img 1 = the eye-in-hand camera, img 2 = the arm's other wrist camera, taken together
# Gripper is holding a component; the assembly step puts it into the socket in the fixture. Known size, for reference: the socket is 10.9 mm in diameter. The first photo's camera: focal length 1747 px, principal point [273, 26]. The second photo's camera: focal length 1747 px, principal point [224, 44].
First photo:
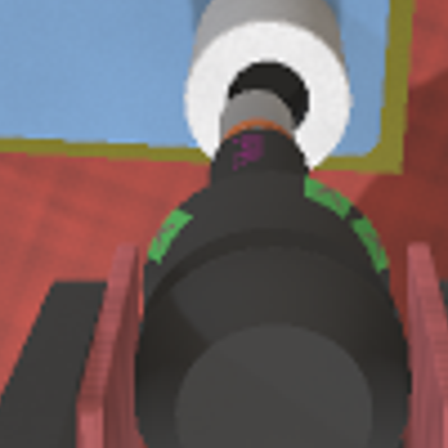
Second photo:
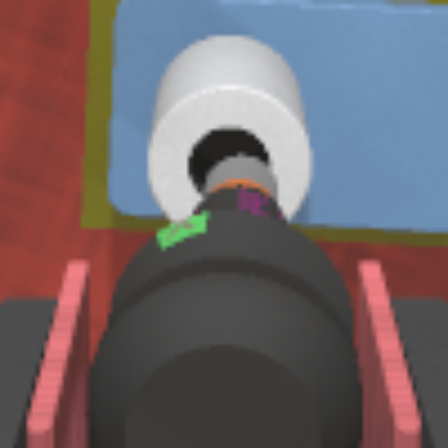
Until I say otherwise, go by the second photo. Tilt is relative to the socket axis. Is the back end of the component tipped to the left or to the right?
left

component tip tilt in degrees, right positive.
2

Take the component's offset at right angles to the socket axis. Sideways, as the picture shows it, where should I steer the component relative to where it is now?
Further left

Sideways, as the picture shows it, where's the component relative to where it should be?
Too far right

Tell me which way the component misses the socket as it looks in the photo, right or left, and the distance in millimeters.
Right, 2 millimeters

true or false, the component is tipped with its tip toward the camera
false
